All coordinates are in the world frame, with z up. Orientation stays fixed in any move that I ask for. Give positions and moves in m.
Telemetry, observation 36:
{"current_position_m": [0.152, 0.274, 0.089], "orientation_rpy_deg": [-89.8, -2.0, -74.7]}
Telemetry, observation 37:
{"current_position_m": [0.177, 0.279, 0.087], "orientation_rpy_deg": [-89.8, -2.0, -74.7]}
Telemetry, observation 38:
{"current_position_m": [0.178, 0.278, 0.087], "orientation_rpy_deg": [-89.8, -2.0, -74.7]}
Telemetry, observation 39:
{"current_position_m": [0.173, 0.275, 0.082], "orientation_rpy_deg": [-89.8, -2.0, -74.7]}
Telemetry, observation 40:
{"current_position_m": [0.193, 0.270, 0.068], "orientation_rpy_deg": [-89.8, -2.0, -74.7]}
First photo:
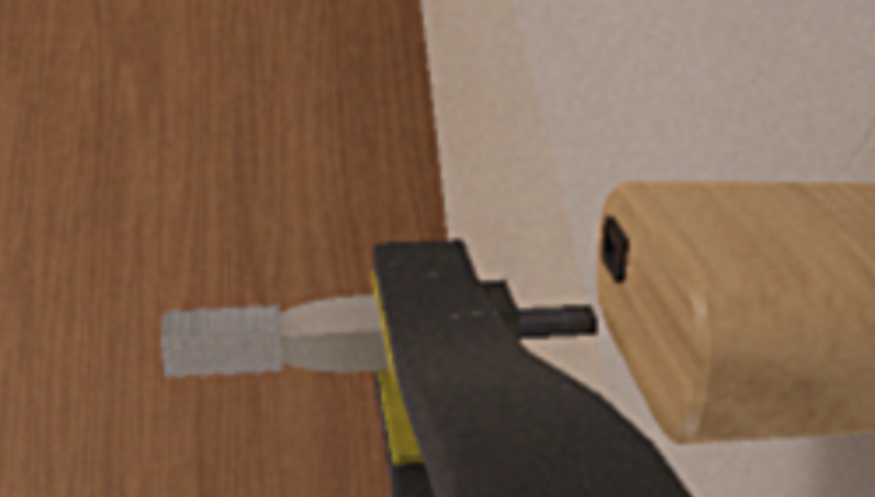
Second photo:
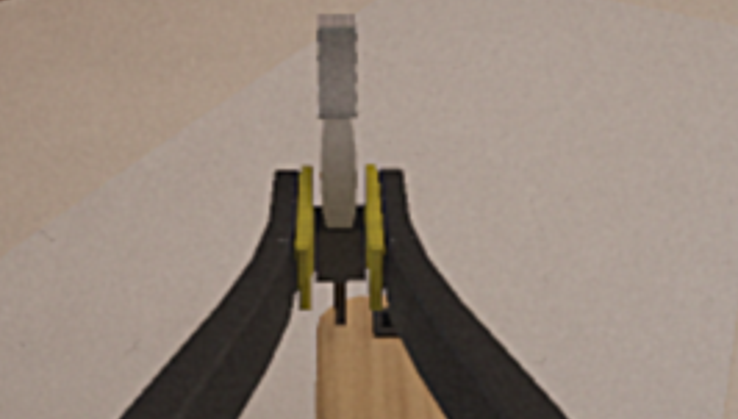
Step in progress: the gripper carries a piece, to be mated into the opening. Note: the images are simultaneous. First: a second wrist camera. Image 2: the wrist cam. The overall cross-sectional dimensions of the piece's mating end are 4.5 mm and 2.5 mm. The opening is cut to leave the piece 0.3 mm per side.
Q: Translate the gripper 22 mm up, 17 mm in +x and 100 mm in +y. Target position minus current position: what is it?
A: [0.017, 0.100, 0.022]
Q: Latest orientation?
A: [-89.8, -2.0, -74.7]
